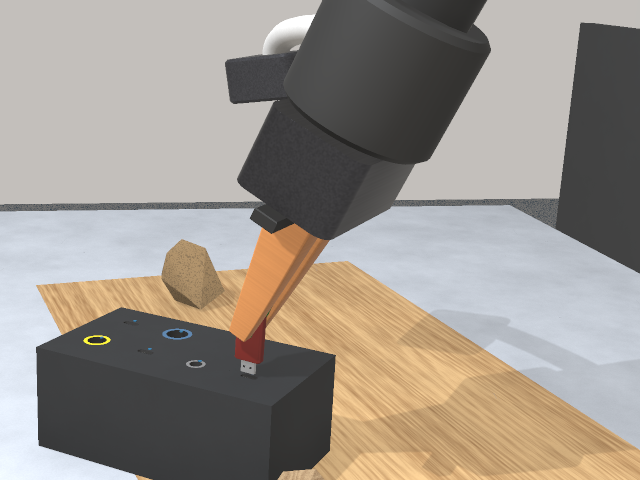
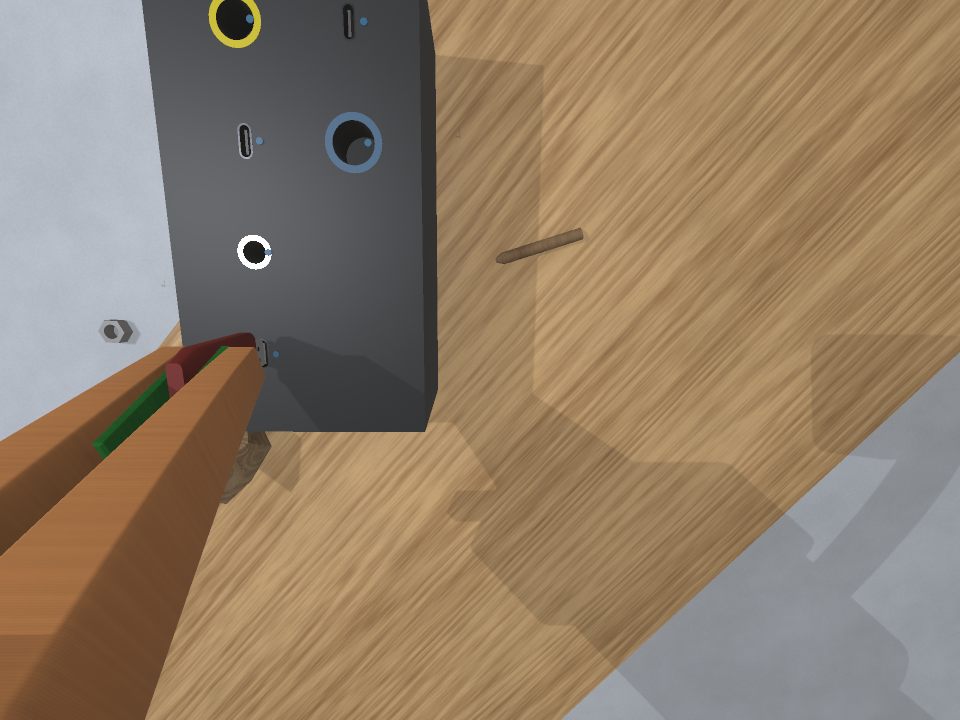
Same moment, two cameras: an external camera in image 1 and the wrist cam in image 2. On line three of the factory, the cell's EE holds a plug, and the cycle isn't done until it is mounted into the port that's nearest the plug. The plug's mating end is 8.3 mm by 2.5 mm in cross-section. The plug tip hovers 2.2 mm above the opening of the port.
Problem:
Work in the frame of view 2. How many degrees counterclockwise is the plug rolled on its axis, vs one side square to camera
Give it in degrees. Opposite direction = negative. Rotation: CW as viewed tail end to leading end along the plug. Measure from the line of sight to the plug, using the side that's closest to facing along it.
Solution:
-21

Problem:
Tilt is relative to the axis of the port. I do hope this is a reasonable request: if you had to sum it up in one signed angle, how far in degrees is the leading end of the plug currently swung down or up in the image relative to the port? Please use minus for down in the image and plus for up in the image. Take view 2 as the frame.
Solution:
+2°

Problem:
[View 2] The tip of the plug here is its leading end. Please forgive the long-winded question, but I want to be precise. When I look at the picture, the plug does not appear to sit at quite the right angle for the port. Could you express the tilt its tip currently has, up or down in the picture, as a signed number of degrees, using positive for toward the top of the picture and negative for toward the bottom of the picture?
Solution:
+2°

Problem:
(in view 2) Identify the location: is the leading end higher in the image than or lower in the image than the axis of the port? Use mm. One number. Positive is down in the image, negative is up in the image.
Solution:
-0.6

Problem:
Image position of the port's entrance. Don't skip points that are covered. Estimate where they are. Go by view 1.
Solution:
(248, 376)

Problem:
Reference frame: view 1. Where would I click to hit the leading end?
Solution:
(248, 372)

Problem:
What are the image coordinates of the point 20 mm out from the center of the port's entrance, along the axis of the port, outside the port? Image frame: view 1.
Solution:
(250, 339)

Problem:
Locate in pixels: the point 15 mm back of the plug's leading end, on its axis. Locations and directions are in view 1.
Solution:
(249, 344)

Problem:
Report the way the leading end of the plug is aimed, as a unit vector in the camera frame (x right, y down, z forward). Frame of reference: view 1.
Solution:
[-0.08, 0.96, 0.28]

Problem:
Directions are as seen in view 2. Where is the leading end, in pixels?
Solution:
(260, 352)

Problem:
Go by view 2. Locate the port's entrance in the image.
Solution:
(263, 353)

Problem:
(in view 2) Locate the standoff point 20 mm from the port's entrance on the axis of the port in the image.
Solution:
(226, 365)

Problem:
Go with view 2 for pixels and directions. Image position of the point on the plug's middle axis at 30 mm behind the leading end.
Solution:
(197, 376)

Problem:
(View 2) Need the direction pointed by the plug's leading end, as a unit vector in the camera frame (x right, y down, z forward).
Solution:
[-0.02, -0.21, 0.98]

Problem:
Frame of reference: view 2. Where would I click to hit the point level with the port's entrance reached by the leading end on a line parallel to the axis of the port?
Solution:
(263, 351)

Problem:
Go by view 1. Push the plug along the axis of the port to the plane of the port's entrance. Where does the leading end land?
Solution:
(247, 376)

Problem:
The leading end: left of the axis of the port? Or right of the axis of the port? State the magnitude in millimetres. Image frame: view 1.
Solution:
left, 0.5 mm

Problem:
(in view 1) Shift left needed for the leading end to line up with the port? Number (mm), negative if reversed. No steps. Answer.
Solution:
-0.5
